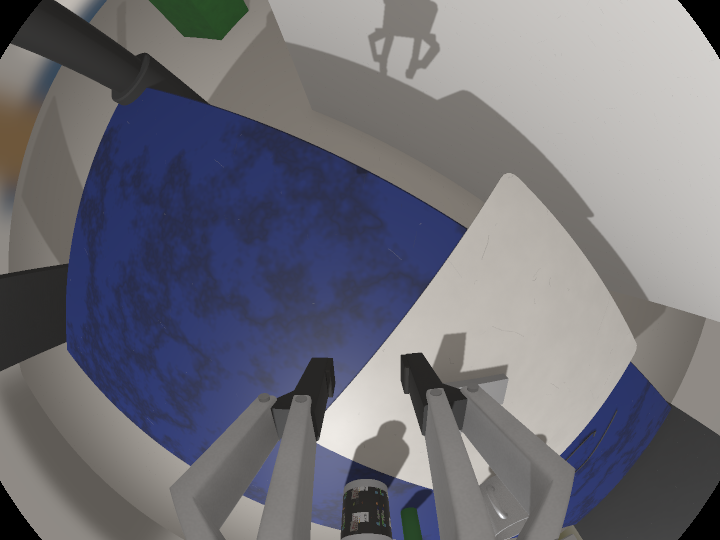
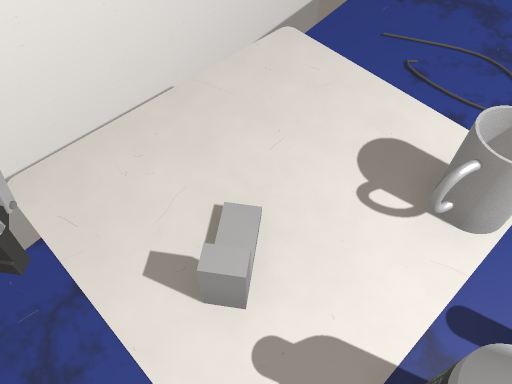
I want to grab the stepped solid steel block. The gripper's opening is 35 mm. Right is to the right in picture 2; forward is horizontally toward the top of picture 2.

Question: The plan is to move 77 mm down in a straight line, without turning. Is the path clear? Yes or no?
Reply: Yes
